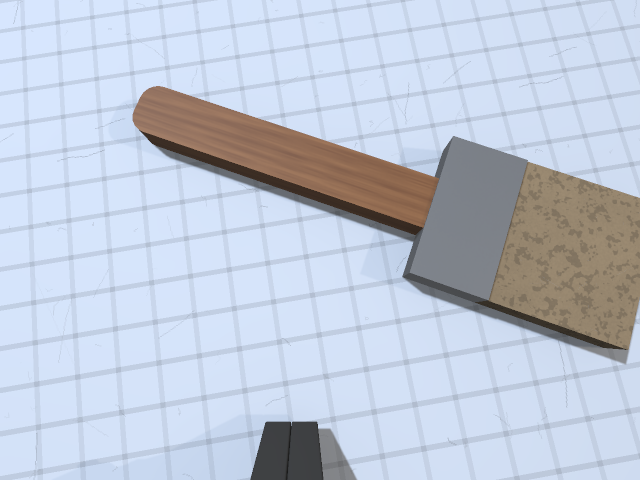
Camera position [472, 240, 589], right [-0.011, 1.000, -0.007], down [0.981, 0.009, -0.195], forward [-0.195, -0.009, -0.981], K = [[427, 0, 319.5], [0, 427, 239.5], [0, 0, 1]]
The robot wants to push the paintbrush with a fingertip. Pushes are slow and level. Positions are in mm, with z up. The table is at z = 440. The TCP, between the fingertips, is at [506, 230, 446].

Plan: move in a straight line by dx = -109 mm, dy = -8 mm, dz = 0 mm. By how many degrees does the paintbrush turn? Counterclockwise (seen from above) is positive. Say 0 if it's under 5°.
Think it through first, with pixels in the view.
The push goes from [291, 433] to [276, 113].
In the view, it goes mostly up.
The center of mass is at [430, 208].
The push's line passes left of the center of mass.
Pushing up, left of the center of mass, turns it clockwise.
Answer: -18
